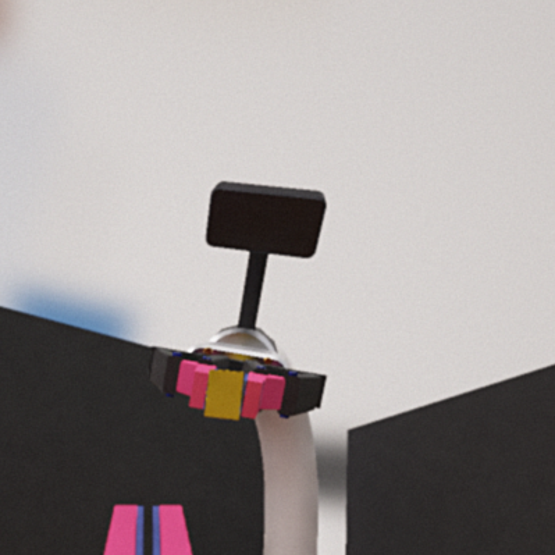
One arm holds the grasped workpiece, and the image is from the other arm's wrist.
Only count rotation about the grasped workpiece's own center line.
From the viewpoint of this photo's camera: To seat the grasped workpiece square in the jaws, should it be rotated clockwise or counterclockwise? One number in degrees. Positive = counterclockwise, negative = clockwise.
-4
